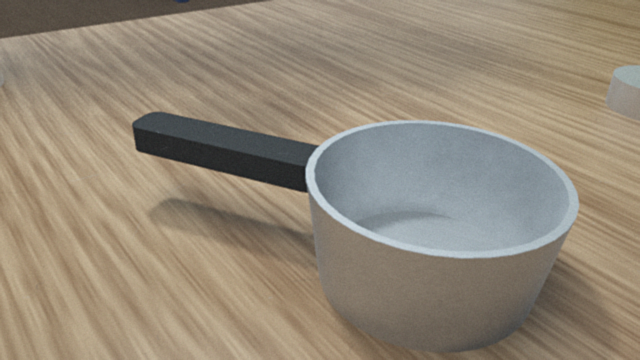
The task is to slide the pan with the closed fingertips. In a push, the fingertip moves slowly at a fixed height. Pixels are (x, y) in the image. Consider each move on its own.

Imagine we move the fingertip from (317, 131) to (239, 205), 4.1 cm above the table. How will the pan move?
It slides, and turns counterclockwise by about 40° (seen from above).

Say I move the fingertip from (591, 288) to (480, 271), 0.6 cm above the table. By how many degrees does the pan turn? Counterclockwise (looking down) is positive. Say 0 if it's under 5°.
0

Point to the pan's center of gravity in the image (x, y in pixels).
(412, 232)

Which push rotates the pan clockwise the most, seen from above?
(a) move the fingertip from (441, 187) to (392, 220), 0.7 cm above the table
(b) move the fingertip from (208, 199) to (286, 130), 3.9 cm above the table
(b)
